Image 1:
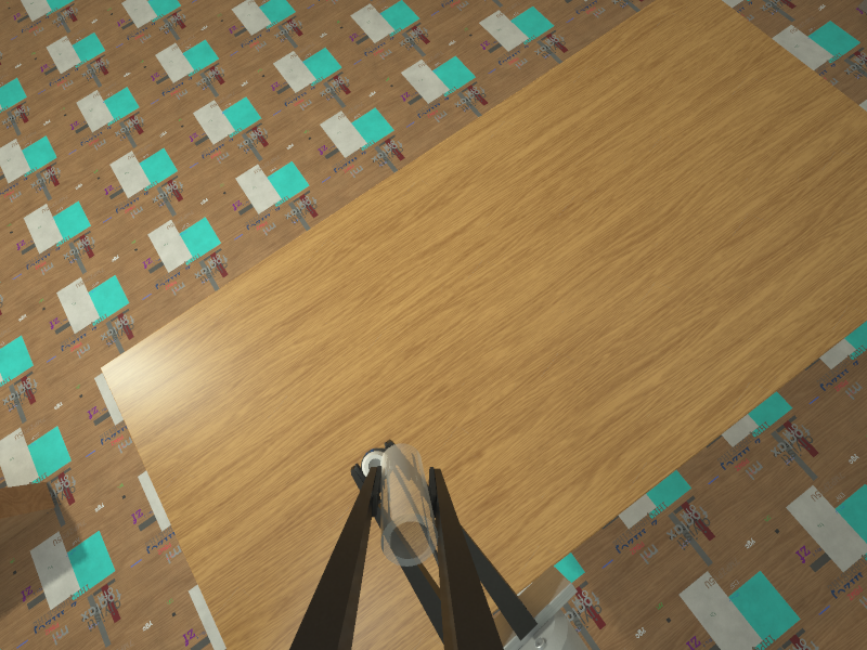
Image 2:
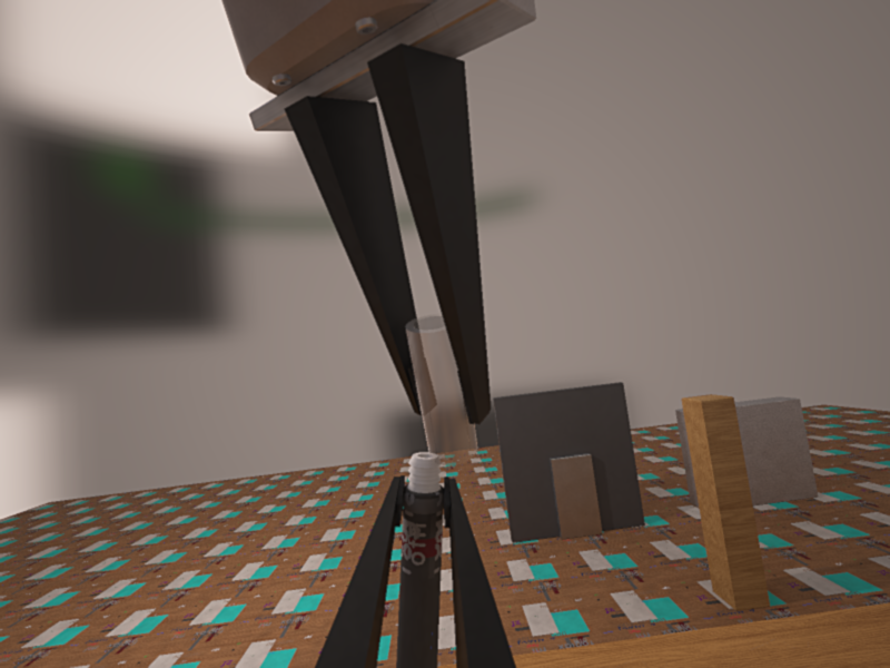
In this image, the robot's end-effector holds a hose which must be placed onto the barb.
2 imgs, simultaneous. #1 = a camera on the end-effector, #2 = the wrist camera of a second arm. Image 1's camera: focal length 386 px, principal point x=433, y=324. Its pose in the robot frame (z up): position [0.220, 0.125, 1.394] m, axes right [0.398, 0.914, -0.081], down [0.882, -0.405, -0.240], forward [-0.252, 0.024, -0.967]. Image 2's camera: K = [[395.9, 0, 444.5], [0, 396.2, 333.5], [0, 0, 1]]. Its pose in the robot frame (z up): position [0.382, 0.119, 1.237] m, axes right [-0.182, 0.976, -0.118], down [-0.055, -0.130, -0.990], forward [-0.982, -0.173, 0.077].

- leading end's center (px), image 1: x=401, y=462
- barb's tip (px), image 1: x=375, y=465
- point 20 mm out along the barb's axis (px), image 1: x=371, y=467
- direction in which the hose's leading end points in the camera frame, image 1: [-0.14, -0.14, 0.98]
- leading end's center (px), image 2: x=453, y=449
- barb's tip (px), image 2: x=425, y=455
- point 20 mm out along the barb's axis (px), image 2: x=427, y=406
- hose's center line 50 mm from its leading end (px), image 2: x=434, y=332
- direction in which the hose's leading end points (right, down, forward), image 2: [0.14, 0.93, 0.35]
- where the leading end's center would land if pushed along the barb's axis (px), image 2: x=453, y=460
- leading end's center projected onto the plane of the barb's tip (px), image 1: x=401, y=462
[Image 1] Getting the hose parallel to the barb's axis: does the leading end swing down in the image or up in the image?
down
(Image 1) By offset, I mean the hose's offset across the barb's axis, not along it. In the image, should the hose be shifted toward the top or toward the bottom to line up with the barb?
Toward the bottom
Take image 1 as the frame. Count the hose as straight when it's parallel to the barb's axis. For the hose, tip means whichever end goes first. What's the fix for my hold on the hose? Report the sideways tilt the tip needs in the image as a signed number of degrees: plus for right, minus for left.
4°
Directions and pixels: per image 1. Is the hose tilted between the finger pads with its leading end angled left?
yes
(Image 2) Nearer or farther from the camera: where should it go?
farther
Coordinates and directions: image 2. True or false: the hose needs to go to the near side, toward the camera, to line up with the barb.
False
